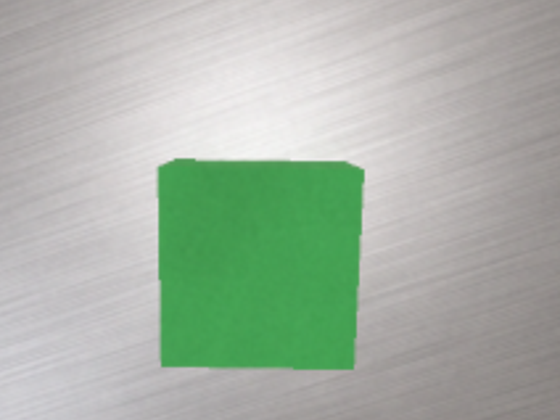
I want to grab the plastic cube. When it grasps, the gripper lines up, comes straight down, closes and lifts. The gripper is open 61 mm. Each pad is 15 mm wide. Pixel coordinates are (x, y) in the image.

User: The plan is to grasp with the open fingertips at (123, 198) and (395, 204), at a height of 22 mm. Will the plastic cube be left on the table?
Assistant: No.
